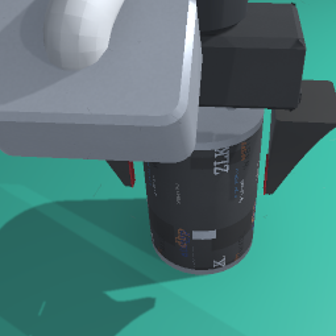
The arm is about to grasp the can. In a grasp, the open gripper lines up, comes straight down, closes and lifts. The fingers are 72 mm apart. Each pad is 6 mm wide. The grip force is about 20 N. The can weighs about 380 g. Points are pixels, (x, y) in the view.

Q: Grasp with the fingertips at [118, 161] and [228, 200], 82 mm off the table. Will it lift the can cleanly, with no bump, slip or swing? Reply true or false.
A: false
